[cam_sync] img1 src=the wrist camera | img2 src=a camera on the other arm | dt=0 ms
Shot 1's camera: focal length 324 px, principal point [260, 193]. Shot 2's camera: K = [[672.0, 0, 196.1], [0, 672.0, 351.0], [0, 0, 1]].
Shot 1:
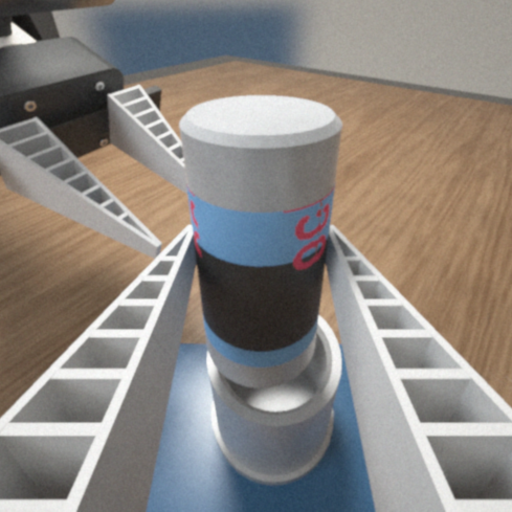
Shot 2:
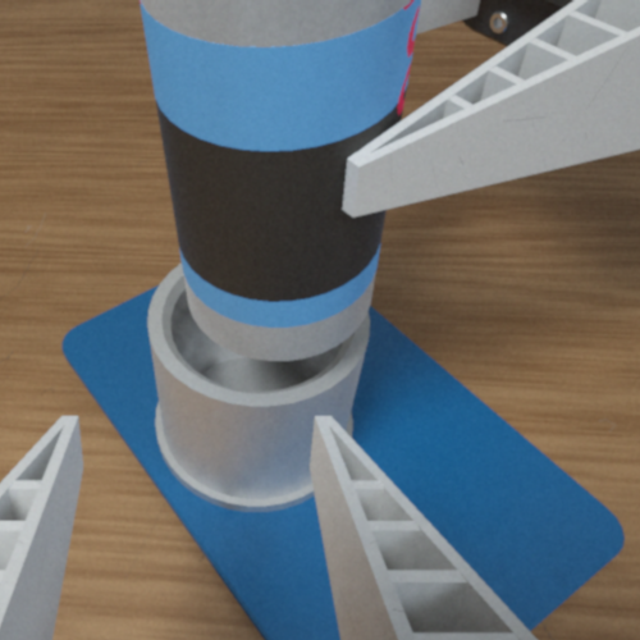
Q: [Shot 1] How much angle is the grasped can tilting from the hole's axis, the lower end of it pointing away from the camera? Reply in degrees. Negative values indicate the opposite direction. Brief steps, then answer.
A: If it were straight, the grasped can would be seen about 34° from end-on
It's seen about 37° from end-on
Its upper end leans 37 - 34 = 3° away from the camera, so its lower end points towards the camera
Final answer: -3
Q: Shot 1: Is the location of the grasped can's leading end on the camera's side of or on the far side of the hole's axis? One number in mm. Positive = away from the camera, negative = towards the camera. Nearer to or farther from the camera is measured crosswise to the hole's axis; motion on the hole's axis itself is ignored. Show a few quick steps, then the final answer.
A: Shot 1: lower end at [260, 337], hole at [274, 350]
Shot 2: lower end at [278, 293], hole at [257, 315]
Let g be the gap along the axis, d the offset away from shot 1's camera, and s the offset to the right in shot 1
s ≈ -5.2 mm
In shot 1 it looks 4.3 mm out along the axis: 0.52 g + 0.85 d + 0.03 s = 4.3
In shot 2 it looks 5.0 mm out along the axis: 0.67 g - 0.45 d + 0.59 s = 5.0
Solving: g = 11.0 mm, d = -1.5 mm
Final answer: -1.5
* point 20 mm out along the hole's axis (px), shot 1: [275, 319]
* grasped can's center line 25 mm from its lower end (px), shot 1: [260, 289]
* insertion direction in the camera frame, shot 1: [0.00, 0.84, 0.54]
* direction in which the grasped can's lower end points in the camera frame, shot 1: [0.00, 0.87, 0.48]
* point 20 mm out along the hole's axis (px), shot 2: [260, 253]
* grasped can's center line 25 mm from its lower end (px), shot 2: [278, 207]
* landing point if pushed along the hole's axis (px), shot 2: [275, 325]
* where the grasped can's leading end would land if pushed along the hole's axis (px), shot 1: [261, 354]
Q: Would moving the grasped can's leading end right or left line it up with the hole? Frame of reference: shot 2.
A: left
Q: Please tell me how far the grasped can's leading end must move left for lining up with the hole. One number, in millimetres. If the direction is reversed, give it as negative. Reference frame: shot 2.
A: +4.4
